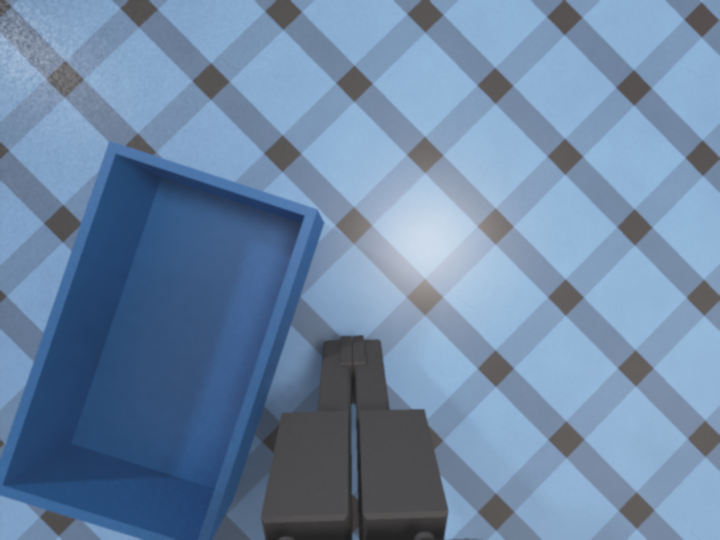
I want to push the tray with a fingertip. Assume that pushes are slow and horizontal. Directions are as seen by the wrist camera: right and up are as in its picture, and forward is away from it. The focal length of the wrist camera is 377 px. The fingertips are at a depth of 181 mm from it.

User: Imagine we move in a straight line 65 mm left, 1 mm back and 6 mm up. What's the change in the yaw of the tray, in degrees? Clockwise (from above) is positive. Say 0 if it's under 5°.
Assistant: 0

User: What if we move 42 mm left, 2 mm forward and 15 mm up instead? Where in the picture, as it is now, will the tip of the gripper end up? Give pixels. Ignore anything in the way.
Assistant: [265, 323]

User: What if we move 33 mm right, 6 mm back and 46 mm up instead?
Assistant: [422, 259]
